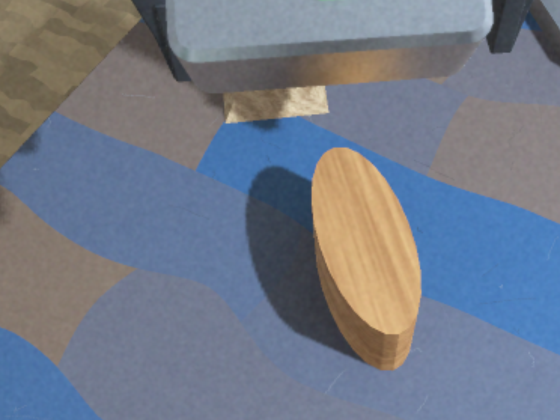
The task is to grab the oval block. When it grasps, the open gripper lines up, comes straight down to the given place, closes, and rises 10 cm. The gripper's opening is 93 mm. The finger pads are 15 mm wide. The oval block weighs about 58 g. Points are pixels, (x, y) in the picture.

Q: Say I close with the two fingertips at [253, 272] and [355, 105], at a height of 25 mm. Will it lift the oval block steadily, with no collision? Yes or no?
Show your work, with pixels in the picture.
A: Way in: clear.
The fingers overlap it by 17 mm from their tips.
They meet a corner or a slope.
That's too steep for friction to hold.
Answer: No
